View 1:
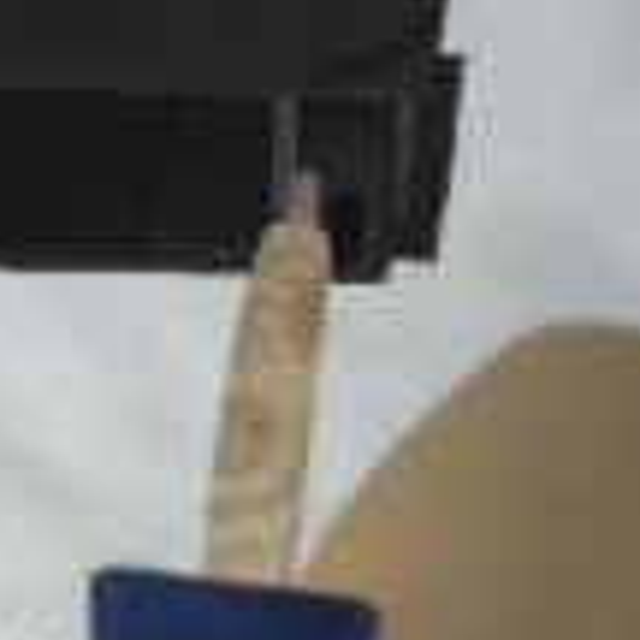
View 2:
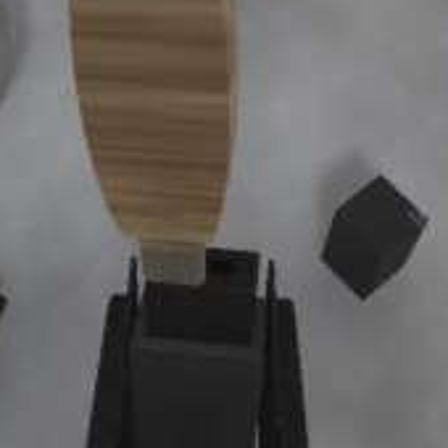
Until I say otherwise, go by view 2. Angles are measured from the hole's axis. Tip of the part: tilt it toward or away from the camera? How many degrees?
Toward, 5°
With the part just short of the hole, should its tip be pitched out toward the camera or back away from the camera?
Out toward the camera
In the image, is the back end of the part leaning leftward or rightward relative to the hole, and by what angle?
Leftward, 4°
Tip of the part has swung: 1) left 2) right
2
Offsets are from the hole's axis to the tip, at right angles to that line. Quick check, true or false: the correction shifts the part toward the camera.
False
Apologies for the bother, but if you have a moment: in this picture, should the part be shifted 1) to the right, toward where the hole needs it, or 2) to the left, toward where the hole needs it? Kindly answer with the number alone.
1
